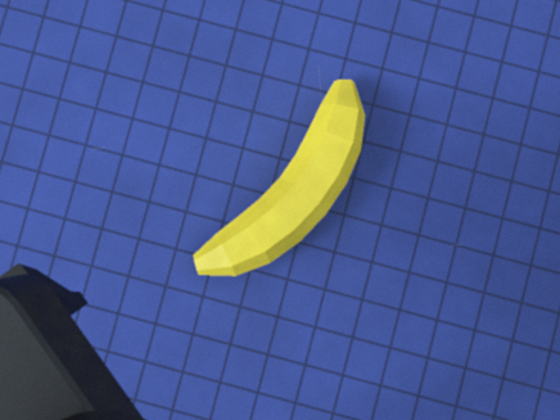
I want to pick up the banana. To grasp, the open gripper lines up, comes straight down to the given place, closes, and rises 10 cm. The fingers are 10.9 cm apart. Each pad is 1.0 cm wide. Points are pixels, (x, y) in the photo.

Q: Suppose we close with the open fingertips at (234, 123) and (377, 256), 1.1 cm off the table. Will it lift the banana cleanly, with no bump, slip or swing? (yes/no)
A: yes
